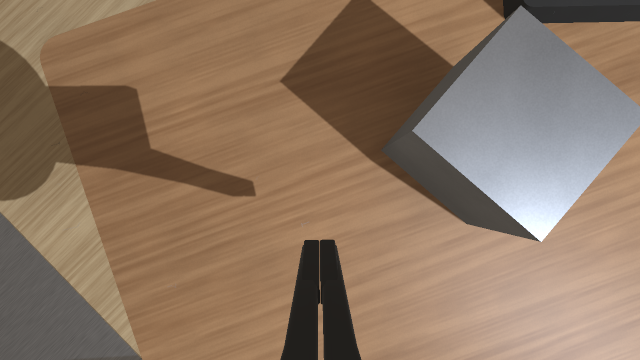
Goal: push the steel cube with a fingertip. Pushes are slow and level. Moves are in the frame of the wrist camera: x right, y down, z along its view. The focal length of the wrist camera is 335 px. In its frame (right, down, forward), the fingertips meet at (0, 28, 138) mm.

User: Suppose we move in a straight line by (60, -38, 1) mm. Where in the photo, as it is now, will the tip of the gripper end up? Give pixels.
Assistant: (464, 154)

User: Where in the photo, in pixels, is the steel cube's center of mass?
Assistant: (488, 135)

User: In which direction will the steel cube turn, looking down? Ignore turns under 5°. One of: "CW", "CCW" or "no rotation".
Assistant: no rotation

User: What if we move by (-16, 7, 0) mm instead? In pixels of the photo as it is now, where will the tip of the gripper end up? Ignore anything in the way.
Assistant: (280, 264)

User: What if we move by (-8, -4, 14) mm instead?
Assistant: (301, 233)
